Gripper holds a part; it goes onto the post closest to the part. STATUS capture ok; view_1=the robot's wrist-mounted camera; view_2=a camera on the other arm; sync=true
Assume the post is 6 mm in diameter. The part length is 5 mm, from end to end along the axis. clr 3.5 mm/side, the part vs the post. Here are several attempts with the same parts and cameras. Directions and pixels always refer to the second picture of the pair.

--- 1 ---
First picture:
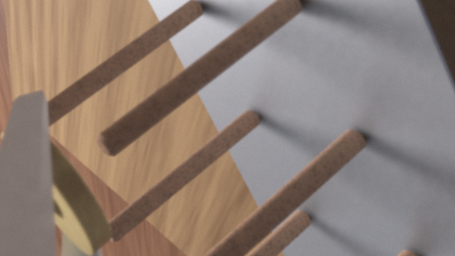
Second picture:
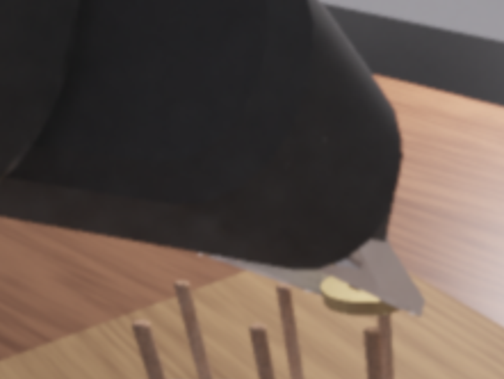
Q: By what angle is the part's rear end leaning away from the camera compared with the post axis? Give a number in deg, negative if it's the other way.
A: 0.3
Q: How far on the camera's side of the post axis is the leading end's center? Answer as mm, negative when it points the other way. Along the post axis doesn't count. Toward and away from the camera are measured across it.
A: -0.1
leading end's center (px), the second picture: (368, 299)
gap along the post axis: 10.9 mm

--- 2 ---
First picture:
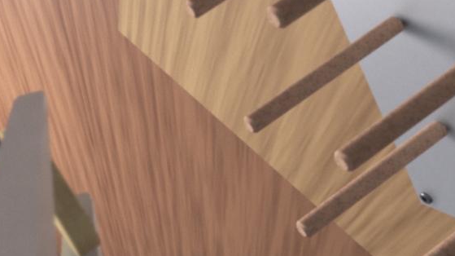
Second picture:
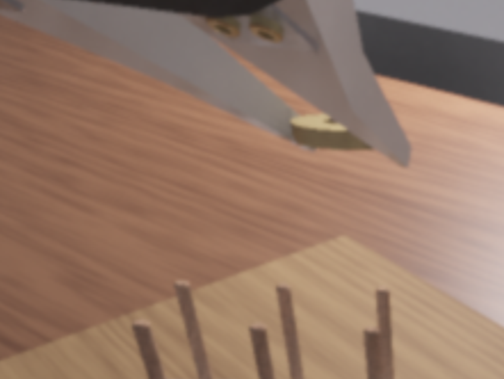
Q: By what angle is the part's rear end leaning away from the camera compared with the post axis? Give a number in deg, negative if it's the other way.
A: -0.1
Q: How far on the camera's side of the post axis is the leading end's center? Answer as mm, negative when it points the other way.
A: 0.2
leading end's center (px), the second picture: (346, 141)
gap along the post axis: 61.2 mm

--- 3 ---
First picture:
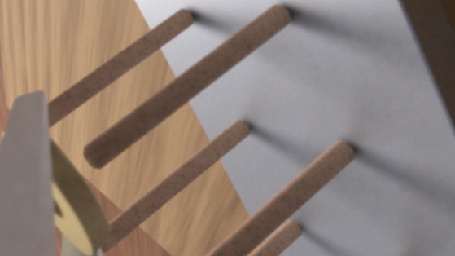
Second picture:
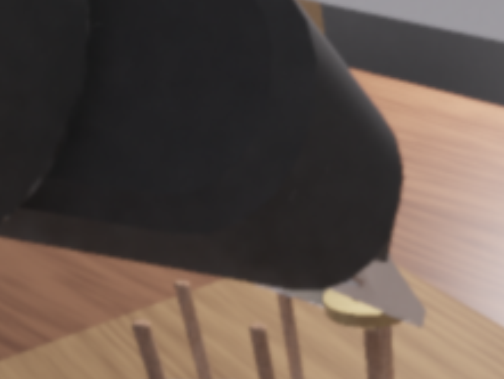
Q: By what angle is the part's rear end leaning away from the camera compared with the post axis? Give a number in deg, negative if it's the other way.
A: 0.0
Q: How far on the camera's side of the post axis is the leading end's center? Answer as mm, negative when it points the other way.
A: 0.0
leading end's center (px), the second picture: (369, 310)
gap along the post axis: 6.7 mm

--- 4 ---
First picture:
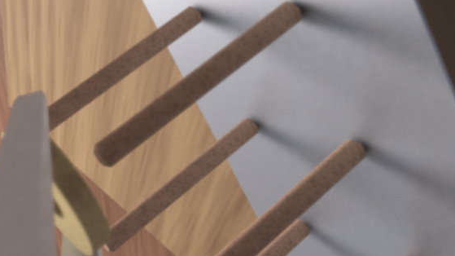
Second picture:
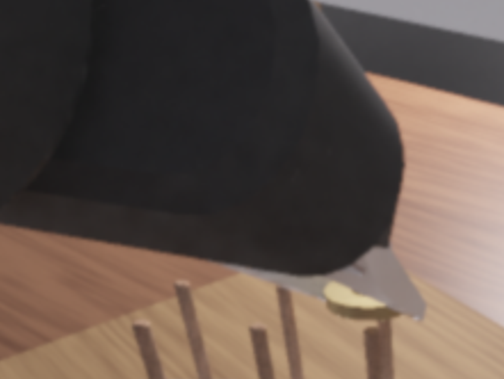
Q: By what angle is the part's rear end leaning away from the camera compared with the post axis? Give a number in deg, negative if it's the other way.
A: 0.1
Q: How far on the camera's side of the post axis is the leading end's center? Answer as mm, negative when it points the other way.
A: -2.0
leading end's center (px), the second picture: (370, 304)
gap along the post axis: 8.4 mm

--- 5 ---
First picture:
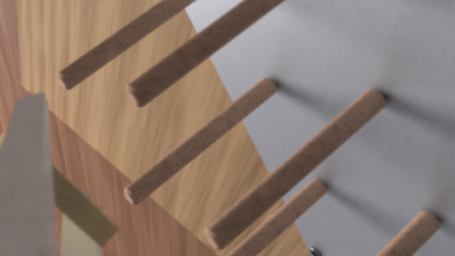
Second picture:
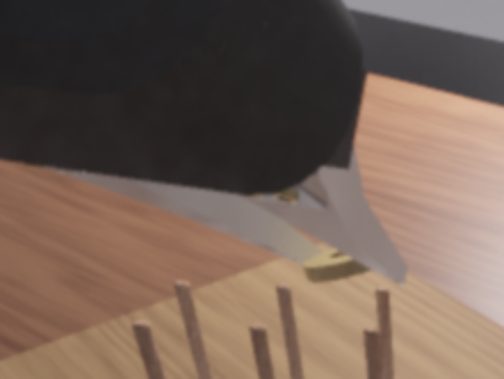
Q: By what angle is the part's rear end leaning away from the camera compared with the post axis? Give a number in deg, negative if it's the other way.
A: 7.8
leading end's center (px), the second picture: (351, 267)
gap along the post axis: 22.2 mm
